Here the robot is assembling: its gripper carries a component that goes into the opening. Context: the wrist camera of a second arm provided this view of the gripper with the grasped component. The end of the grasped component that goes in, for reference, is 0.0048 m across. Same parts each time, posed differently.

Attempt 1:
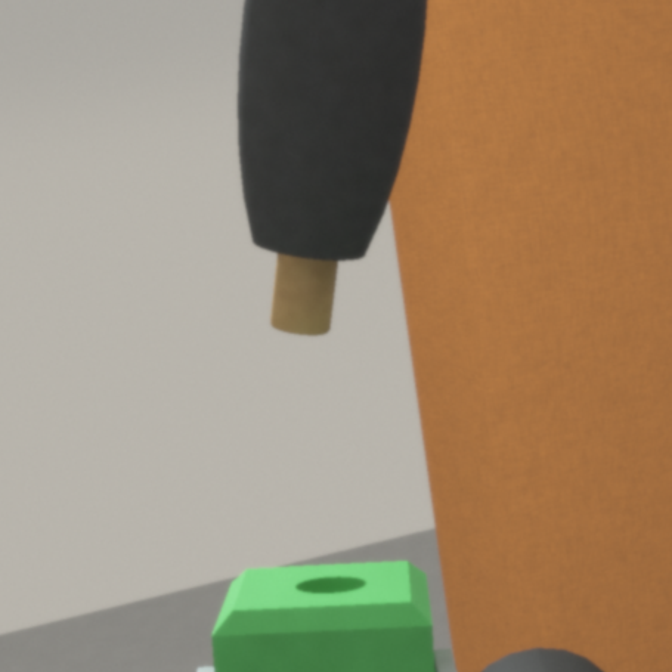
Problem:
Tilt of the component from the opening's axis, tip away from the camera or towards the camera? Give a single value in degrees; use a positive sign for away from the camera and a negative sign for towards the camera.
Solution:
9
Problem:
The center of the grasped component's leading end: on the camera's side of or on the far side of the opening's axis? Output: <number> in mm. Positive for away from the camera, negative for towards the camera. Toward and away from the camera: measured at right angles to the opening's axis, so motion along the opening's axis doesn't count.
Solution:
9
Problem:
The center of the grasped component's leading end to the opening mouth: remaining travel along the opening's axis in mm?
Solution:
19 mm

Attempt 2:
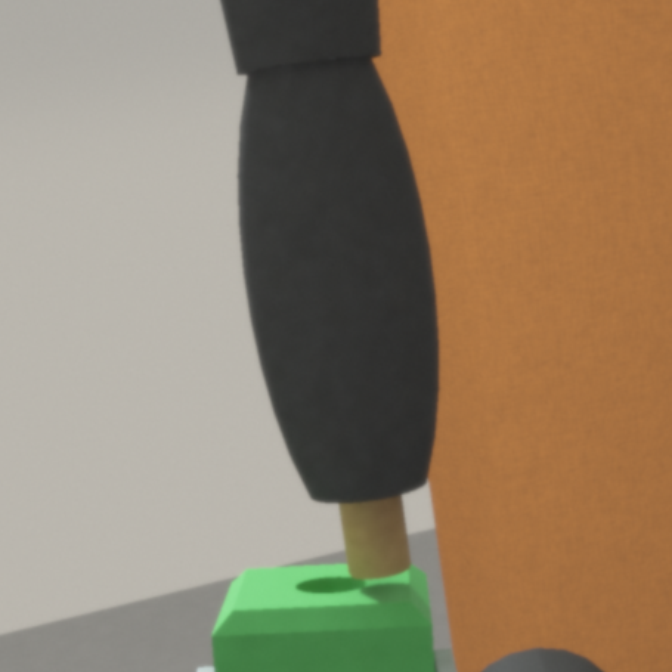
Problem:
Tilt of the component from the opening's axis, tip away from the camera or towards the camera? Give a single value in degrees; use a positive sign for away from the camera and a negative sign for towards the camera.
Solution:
2
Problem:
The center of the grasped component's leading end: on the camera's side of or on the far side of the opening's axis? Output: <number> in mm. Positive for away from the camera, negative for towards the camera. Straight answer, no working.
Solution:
-1
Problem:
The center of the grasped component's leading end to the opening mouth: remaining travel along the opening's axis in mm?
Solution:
1 mm

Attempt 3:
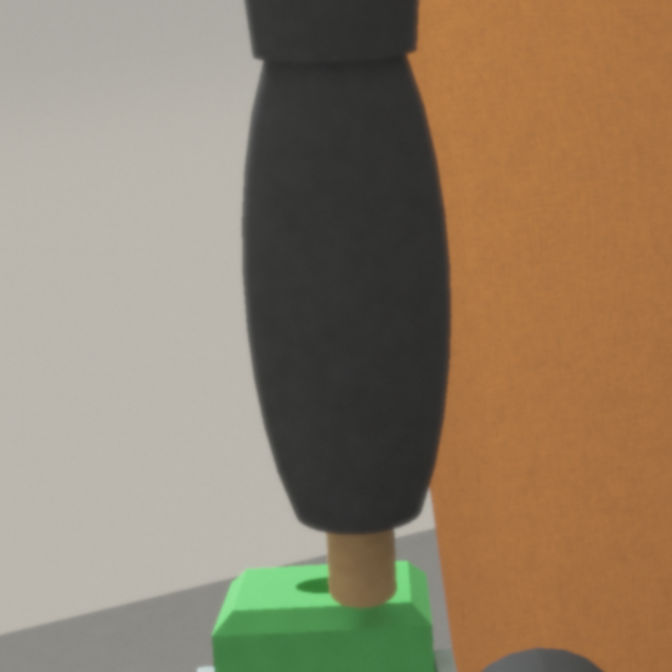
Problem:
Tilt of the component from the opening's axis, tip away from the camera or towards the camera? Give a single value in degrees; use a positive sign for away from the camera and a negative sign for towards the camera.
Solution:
11
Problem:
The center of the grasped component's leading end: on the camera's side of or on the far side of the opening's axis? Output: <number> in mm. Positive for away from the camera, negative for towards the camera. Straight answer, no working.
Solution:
-8
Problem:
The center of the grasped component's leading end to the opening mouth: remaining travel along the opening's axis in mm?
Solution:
1 mm

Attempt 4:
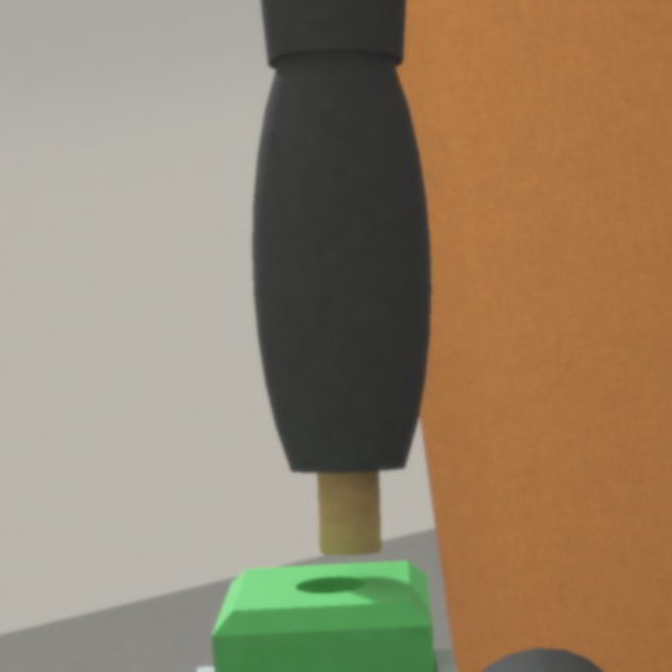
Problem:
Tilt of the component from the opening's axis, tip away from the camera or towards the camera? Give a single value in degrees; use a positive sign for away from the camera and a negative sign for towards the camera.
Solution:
-6
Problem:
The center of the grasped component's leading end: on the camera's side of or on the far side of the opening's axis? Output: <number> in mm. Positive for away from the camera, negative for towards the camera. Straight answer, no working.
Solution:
2
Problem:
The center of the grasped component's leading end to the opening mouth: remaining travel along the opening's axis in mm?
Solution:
2 mm
